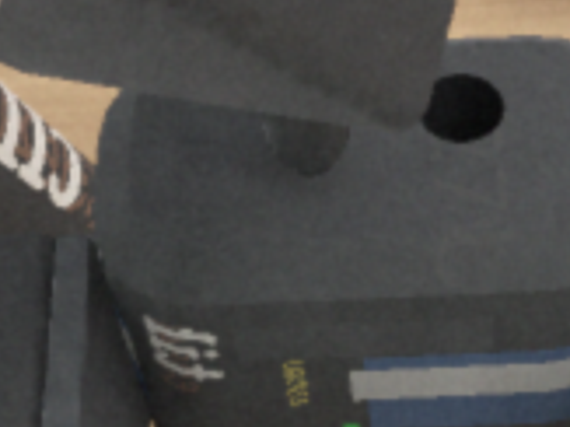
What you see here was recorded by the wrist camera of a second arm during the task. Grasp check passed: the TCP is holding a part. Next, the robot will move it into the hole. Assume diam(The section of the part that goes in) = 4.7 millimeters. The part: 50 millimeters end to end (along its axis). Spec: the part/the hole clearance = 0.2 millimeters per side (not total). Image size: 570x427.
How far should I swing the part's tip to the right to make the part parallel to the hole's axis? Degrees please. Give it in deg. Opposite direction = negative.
-2

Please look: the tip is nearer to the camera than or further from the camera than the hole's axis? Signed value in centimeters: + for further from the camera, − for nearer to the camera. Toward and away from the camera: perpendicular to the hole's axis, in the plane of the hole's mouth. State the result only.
-0.29

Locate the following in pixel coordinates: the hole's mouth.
(461, 107)

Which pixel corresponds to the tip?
(313, 157)

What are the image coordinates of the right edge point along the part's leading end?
(336, 155)

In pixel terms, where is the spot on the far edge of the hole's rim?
(457, 73)

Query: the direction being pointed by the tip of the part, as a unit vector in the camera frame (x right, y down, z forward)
[0.04, 0.60, 0.80]

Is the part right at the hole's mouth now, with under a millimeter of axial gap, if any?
Yes

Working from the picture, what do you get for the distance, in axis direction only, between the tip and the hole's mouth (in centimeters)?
0.02 cm

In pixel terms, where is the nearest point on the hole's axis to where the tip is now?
(461, 105)

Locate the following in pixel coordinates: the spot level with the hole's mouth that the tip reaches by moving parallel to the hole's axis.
(313, 159)
